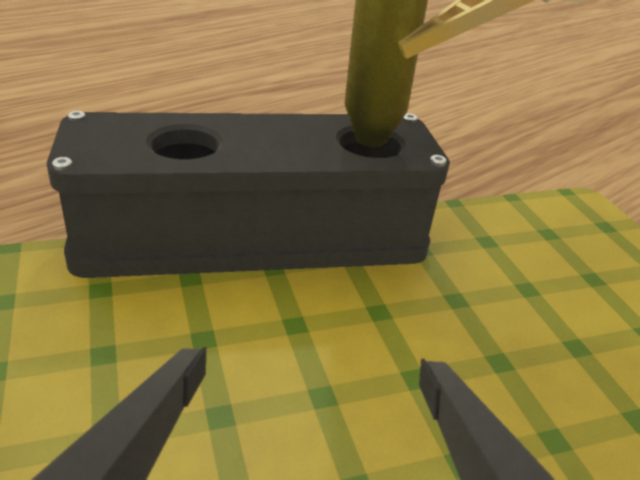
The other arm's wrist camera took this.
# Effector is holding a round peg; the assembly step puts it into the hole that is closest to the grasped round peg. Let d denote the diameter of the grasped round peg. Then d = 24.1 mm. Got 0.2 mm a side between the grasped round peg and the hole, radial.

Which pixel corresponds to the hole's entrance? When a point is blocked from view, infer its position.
(370, 140)

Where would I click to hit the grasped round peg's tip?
(371, 138)

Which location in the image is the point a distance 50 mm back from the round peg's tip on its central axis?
(389, 10)

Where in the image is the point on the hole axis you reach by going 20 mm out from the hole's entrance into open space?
(378, 92)

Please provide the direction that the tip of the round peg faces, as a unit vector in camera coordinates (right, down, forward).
[-0.07, 0.76, 0.64]

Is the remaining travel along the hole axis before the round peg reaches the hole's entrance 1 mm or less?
yes

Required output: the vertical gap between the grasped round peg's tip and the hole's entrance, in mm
0.8 mm

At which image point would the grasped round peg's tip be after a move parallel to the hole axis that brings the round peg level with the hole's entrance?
(370, 140)

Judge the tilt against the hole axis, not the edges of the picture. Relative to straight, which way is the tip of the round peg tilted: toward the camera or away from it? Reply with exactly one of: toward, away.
away

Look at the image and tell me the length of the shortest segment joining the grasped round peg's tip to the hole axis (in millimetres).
0.0 mm
